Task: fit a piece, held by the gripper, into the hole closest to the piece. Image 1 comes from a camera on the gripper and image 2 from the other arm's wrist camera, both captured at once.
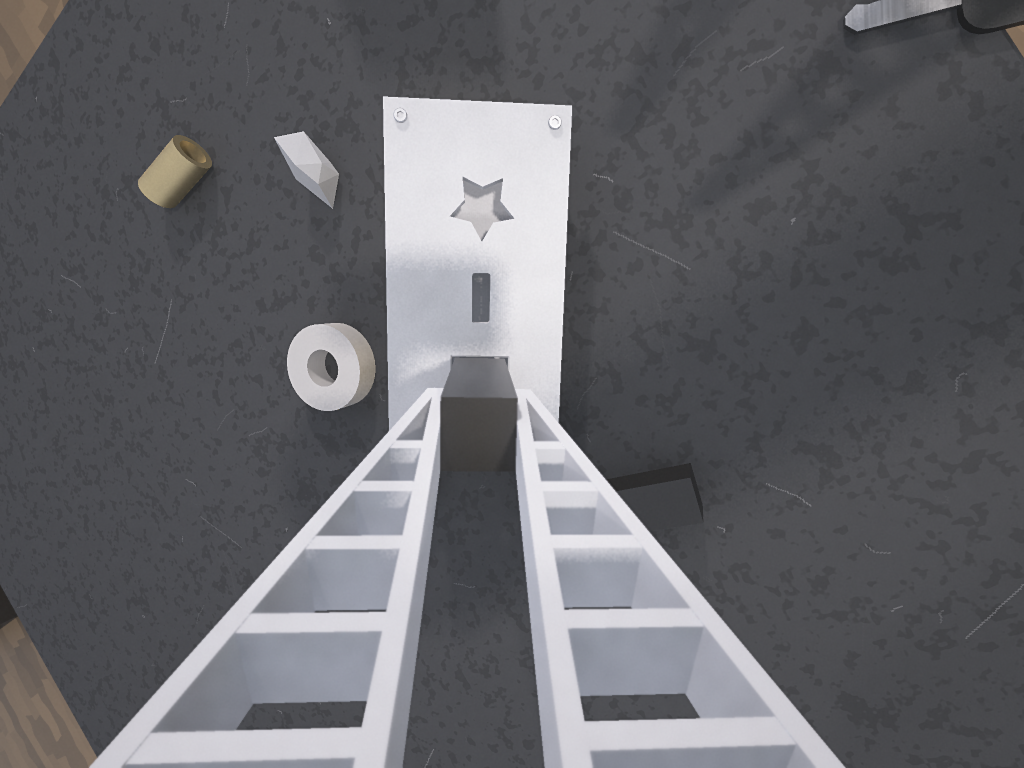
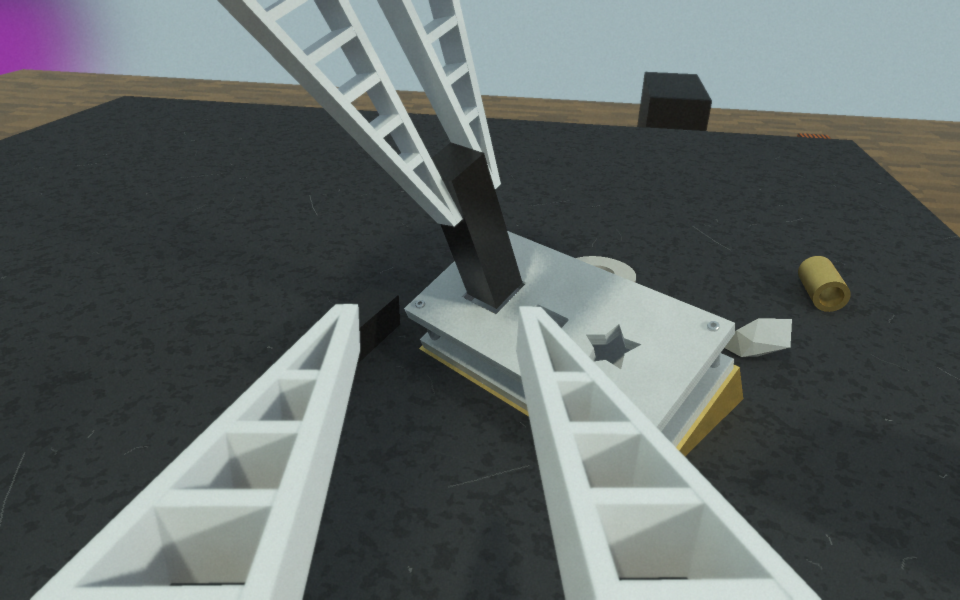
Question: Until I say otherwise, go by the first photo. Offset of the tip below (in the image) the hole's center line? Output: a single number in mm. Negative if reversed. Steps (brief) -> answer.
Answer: Tip at x=479, y=382, hole at x=479, y=384
Gap along the axis ≈ 1.6 mm
Pushed straight in, it lands at x=479, y=381
Its miss has a component of 3.0 px up in the image
Scale that way ≈ 2.78 px/mm
Offset = 3.0 / 2.78 = 1.1 mm
So: -1.1
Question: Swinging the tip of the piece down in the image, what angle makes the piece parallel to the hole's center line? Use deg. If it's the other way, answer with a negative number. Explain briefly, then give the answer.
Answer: Tip at x=479, y=382
50 mm back along its center line: x=479, y=416
If it were straight, that would be at x=479, y=417
The difference has a component of 0.7 px up in the image
At about 3.79 px/mm, that's 0.7 / 3.79 = 0.2 mm
Its rear end leans asin(0.2 / 50) = 0° that way
So: 0
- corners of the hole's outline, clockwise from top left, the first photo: x=452, y=356, x=508, y=357, x=506, y=411, x=451, y=411
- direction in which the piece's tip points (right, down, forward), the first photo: [-0.06, -0.18, 0.98]
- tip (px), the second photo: x=494, y=288
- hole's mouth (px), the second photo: x=493, y=289
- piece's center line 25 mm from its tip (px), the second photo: x=480, y=246
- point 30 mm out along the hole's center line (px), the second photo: x=475, y=239
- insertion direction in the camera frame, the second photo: [0.25, 0.67, 0.70]
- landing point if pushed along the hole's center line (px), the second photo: x=495, y=290
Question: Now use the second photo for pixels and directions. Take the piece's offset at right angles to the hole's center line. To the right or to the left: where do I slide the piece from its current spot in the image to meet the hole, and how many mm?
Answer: To the left, 0.7 mm
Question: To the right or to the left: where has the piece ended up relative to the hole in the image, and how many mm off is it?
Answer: To the right, 0.7 mm
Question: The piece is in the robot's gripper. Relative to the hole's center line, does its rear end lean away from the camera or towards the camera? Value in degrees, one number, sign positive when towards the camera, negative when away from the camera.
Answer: 0
